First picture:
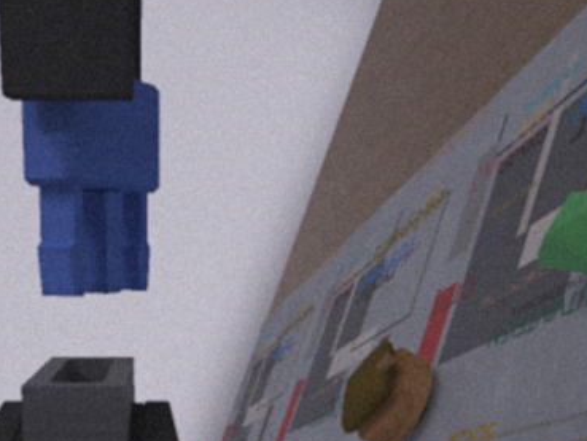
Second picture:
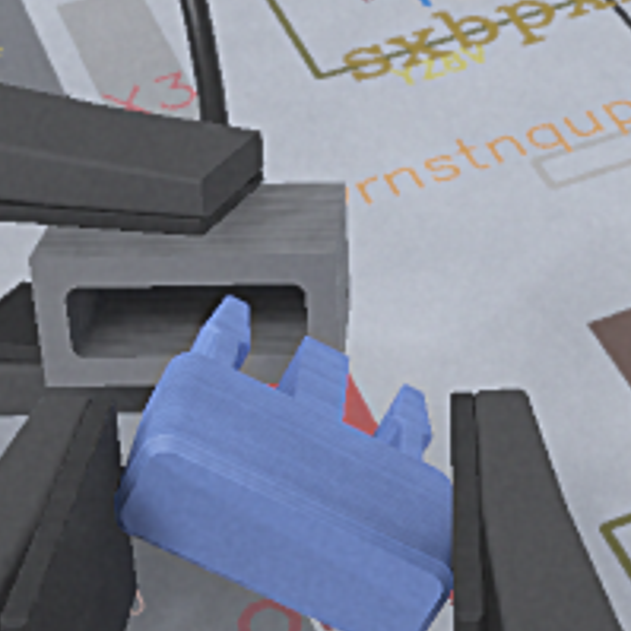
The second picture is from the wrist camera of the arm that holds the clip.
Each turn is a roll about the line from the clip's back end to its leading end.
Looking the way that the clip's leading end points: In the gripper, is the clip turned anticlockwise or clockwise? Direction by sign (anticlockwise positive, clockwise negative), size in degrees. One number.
-30
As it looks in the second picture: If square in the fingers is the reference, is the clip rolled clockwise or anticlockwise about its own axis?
clockwise
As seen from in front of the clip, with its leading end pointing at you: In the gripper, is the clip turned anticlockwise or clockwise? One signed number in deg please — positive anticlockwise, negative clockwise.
30
